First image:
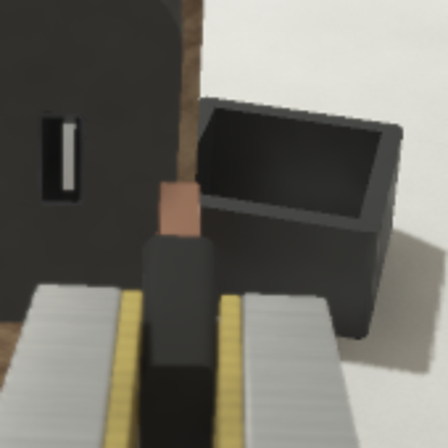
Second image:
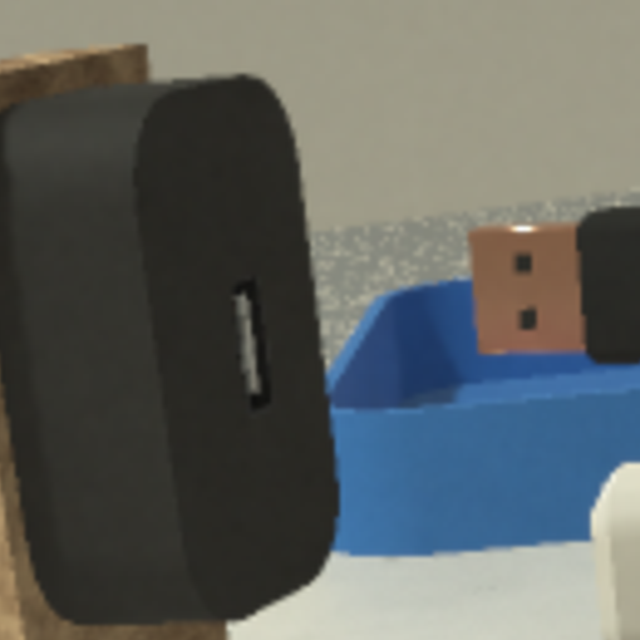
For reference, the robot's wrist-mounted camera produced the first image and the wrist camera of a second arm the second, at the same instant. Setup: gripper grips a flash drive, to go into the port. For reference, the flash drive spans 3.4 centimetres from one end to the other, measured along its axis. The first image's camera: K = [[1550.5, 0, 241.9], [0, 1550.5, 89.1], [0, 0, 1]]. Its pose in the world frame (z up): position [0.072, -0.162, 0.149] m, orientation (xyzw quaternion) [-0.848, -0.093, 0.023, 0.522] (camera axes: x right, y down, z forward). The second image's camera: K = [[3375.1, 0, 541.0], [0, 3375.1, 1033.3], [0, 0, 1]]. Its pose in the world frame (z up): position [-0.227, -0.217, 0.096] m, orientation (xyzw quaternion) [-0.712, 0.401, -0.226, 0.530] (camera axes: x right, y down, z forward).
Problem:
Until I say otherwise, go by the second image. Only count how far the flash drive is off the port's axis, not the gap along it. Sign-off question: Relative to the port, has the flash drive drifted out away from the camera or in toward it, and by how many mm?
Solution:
Out away from the camera, 14.0 mm

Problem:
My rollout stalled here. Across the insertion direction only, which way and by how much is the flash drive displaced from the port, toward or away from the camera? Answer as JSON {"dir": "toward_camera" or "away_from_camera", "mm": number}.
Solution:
{"dir": "away_from_camera", "mm": 14.0}

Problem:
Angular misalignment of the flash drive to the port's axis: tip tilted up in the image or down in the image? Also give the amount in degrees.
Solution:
1° up

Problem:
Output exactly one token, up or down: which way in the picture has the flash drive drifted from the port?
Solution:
up

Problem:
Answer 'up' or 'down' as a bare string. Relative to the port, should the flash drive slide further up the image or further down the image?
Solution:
down
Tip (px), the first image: (177, 226)
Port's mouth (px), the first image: (61, 159)
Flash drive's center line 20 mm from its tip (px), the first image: (177, 332)
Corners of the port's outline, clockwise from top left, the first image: (42, 116), (80, 117), (79, 202), (42, 201)
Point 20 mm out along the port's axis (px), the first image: (50, 246)
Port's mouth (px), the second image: (252, 345)
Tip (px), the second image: (481, 289)
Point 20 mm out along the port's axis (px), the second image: (438, 336)
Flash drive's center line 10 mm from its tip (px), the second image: (574, 286)
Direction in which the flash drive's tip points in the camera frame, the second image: [-0.92, -0.06, 0.39]
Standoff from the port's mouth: 18.4 mm
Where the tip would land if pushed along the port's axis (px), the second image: (315, 297)
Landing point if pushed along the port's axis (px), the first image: (176, 147)

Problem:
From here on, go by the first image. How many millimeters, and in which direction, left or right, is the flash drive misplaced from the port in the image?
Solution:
14.4 mm, right

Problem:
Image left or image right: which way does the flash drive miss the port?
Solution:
Image right
